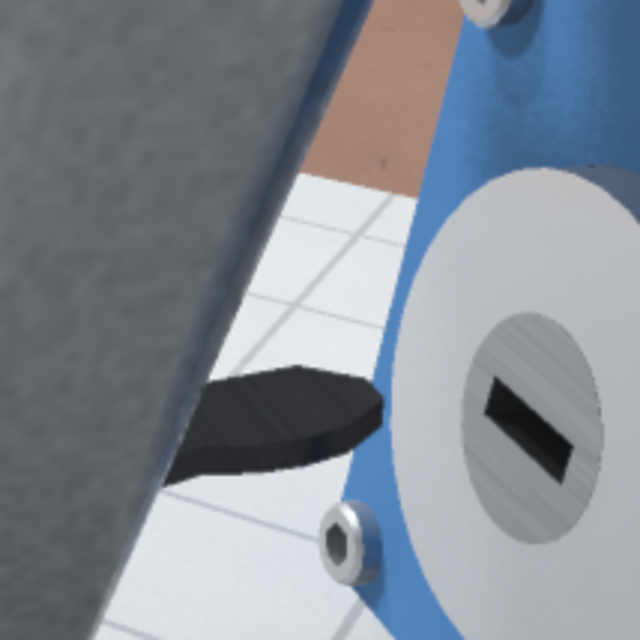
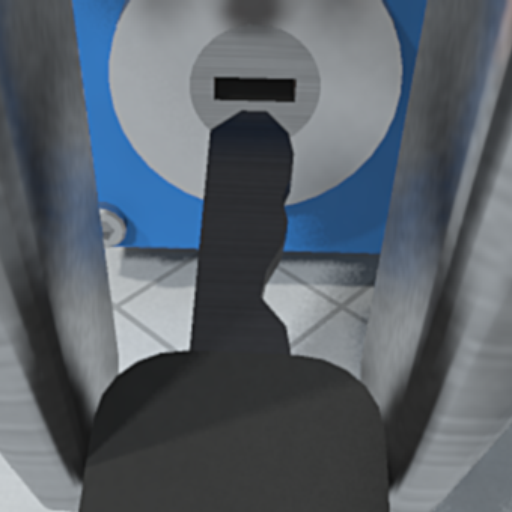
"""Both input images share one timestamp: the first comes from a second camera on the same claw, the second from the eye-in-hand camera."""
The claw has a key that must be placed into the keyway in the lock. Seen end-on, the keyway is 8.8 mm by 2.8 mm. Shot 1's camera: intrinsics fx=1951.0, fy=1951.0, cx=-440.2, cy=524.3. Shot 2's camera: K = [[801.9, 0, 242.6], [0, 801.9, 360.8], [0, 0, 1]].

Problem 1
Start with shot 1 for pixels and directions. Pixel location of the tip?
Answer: (373, 402)

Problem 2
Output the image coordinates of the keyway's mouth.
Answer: (528, 429)

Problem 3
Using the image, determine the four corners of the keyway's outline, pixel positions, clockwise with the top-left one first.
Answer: (495, 374), (575, 445), (562, 486), (484, 413)

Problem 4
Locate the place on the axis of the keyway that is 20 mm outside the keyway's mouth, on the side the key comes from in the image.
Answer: (212, 450)

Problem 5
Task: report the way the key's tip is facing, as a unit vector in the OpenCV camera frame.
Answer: [0.98, -0.18, 0.01]

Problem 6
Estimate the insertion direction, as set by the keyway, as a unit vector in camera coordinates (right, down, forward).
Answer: [0.99, -0.07, 0.11]

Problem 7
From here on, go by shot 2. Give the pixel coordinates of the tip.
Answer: (253, 119)

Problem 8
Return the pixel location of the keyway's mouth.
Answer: (254, 89)

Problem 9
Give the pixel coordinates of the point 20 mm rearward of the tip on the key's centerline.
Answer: (246, 279)

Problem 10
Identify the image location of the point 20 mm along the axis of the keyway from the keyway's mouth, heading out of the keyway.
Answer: (253, 200)

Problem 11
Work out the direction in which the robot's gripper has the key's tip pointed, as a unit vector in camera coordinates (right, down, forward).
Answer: [0.04, -0.83, 0.56]

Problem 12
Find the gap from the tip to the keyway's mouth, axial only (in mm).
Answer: 10.4

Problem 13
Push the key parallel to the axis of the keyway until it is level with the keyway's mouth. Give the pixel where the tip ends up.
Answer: (254, 67)

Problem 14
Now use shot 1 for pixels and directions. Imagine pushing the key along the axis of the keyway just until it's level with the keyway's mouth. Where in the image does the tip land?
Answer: (538, 391)

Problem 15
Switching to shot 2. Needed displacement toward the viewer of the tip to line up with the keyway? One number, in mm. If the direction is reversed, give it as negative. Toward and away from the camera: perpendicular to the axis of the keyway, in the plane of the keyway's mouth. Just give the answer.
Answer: -2.5

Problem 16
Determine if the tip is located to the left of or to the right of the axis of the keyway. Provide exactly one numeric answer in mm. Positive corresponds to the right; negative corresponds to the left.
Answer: -0.1

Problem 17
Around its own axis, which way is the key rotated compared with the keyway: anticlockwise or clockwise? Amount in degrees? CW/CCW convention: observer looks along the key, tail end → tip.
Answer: 0 degrees

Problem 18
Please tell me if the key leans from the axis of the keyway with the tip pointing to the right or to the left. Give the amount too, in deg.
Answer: 1 degree right

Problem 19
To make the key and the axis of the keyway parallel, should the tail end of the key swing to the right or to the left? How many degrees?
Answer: 1 degree right

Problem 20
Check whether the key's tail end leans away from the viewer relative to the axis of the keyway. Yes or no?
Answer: Yes

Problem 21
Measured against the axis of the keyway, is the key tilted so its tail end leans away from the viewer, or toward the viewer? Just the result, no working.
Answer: Away

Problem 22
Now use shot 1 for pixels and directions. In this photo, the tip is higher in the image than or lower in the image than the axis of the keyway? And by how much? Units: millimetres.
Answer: 2.2 mm higher

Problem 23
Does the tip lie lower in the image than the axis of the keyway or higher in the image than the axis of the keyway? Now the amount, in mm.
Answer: 2.2 mm higher
